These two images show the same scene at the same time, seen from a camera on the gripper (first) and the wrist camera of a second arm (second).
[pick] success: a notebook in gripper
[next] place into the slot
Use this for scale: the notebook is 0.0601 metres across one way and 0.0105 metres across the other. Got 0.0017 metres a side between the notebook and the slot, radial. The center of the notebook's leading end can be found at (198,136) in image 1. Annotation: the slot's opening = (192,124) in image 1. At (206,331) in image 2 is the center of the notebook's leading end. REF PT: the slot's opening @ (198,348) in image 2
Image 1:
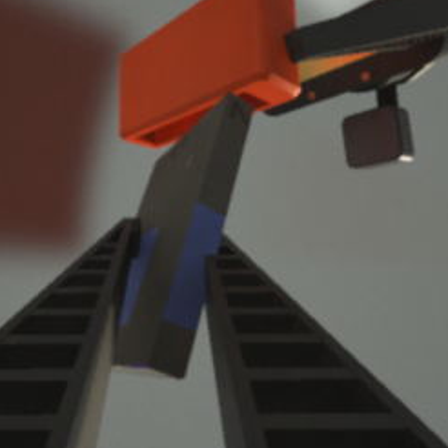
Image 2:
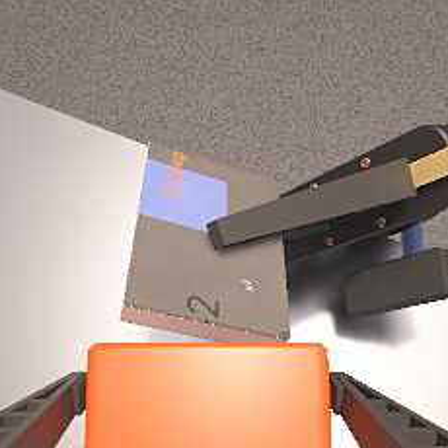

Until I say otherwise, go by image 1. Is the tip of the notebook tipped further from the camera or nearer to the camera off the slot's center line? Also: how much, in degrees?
Further, 19°

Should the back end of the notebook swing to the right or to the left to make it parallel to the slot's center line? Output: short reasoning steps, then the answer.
Tip at (198,136)
50 mm back along its center line: (162,250)
If it were straight, that would be at (200,264)
The difference has a component of 37.0 px to the left
At about 2.77 px/mm, that's 37.0 / 2.77 = 13.4 mm
Its back end leans asin(13.4 / 50) = 16° that way, so its tip points to the right
Answer: Right

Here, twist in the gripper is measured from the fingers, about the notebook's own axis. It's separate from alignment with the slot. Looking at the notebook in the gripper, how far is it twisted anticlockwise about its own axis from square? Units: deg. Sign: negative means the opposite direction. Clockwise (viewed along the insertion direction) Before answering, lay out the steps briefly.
Across its tip, its midline runs from (188,131) to (207,142)
Square in the fingers, that would run from (187,134) to (209,139)
So it's rolled about 27° clockwise
Answer: -27

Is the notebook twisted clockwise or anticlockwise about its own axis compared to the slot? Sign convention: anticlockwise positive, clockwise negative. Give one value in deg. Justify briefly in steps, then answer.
Across its tip, its midline runs from (188,131) to (207,142)
Matched to the slot, that would run from (190,130) to (205,143)
So it's rolled about 17° anticlockwise
Answer: 17

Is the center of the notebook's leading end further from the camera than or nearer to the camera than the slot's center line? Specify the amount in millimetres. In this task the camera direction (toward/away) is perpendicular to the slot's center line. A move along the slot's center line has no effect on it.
Nearer, 2.0 mm

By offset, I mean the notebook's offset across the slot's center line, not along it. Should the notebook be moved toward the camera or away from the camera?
away from the camera
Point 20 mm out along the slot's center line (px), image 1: (193,172)
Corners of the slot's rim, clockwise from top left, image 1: (131,140), (244,93), (268,104), (155,146)
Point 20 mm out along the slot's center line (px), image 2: (198,292)
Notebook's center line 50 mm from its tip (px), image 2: (210,233)
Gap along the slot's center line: 6.1 mm
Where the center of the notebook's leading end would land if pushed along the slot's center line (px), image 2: (206,348)
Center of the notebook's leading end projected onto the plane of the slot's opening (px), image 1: (198,122)
